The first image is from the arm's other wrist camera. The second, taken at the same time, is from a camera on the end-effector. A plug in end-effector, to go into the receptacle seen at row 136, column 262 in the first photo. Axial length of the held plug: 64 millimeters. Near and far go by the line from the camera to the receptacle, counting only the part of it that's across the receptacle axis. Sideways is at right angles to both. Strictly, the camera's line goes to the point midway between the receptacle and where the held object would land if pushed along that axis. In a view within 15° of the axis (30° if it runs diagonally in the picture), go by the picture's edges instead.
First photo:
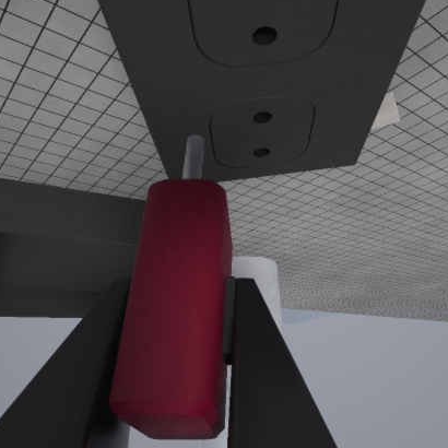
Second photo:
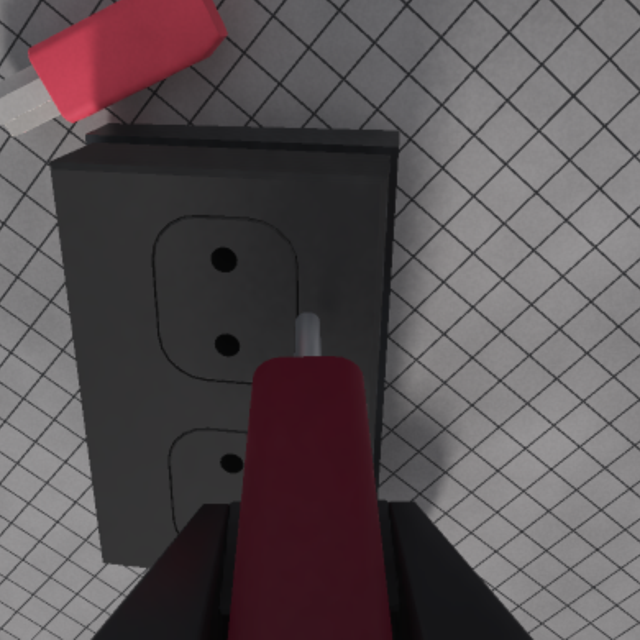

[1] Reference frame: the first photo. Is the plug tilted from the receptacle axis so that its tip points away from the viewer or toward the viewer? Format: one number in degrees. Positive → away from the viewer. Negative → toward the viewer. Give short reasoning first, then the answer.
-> If it were straight, the plug would be seen about 61° from end-on
It's seen about 51° from end-on
Its back end leans 61 - 51 = 10° toward the viewer, so its tip points away from the viewer
So: 10

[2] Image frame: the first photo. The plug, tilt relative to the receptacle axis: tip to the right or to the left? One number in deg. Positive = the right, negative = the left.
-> 8

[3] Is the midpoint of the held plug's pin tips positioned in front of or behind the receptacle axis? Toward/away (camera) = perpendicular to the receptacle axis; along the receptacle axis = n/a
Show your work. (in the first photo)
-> The first photo: tip at (200, 163), receptacle at (262, 136)
The second photo: tip at (308, 360), receptacle at (225, 303)
Let g be the gap along the axis, d the offset away from the first photo's camera, and s the offset to the right in the first photo
s ≈ -18.1 mm
In the first photo it looks 4.3 mm out along the axis: 0.85 g + 0.53 d + 0.04 s = 4.3
In the second photo it looks 1.3 mm out along the axis: 0.49 g - 0.75 d + 0.46 s = 1.3
Solving: g = 9.9 mm, d = -6.4 mm
So: In front

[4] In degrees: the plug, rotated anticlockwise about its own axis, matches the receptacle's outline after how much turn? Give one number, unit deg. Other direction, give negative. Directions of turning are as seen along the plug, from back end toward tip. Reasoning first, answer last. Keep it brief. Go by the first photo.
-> Across its tip, its midline runs from (192, 163) to (208, 163)
Matched to the receptacle, that would run from (192, 163) to (208, 163)
So it's rolled about 0°
So: 0
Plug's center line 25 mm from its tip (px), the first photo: (192, 245)
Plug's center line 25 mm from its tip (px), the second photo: (308, 465)
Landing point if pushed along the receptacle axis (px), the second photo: (314, 336)
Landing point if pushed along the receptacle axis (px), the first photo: (197, 132)
